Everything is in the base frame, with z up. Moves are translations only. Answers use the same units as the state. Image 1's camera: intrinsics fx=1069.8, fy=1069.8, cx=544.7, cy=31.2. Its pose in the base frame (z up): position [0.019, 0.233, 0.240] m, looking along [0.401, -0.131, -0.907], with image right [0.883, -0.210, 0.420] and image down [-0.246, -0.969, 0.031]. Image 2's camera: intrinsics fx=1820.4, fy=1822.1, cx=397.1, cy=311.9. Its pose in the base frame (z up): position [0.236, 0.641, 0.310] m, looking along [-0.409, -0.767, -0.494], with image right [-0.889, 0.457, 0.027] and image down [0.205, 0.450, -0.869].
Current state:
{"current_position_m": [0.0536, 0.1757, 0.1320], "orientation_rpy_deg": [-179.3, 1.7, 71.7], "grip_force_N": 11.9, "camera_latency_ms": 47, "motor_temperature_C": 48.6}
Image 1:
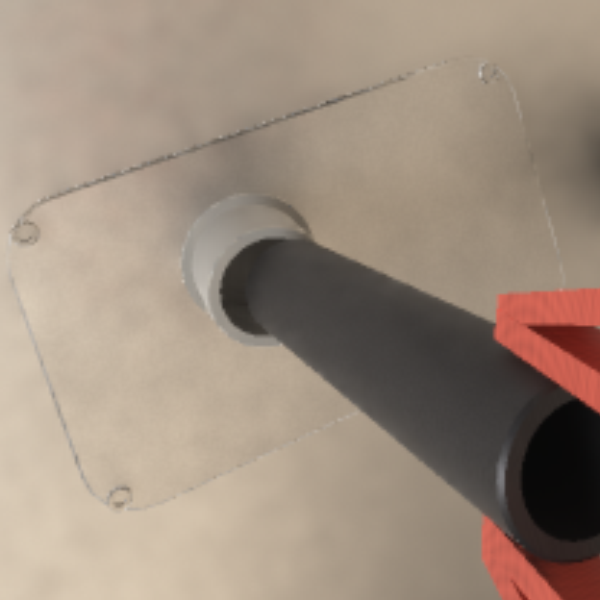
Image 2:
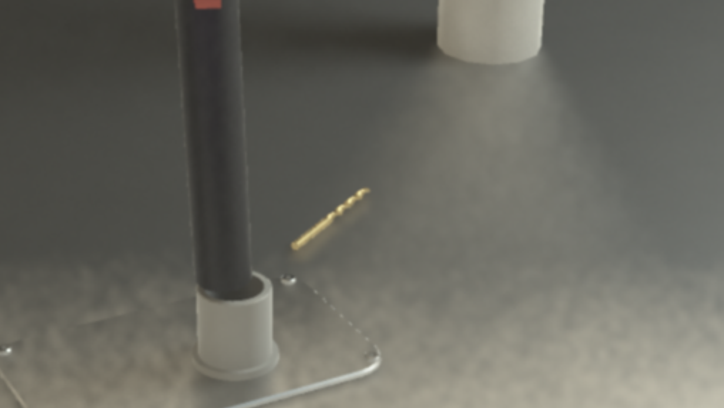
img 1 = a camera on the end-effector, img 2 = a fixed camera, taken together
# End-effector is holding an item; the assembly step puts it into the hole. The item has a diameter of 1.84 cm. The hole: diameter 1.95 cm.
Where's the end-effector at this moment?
[0.0536, 0.1757, 0.1320]
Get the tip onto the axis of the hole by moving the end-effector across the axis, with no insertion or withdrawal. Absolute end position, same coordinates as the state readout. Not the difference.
[0.0501, 0.1758, 0.1320]
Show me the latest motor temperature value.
48.6 C
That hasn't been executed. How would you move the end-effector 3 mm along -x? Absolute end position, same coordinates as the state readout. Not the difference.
[0.0506, 0.1757, 0.1320]
